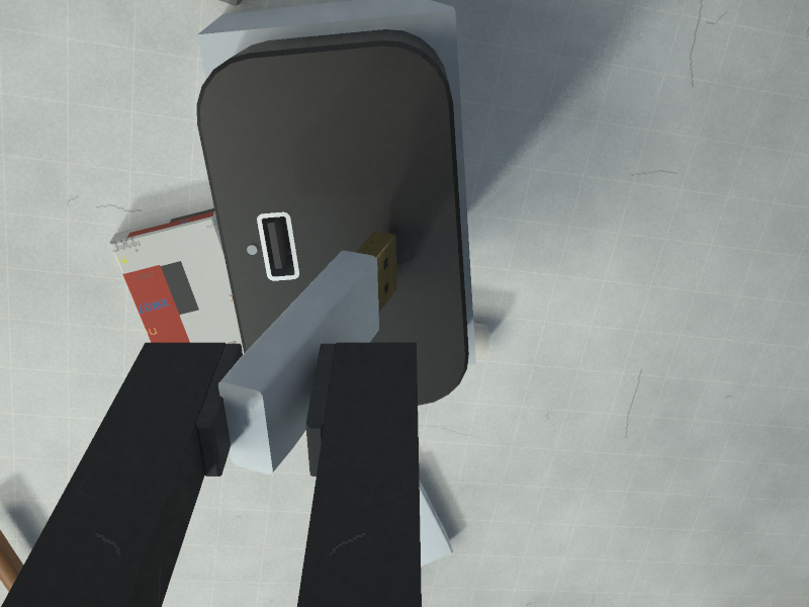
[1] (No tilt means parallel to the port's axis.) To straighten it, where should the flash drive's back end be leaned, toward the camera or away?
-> It should be leaned toward the camera.
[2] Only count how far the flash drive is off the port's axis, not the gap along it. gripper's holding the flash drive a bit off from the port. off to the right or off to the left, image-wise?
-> to the right
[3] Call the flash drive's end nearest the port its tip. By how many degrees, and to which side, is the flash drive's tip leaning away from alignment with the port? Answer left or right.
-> 18 degrees, right
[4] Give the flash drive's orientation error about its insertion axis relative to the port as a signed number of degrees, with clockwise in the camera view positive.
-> 6°
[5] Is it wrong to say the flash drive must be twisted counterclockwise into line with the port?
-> No
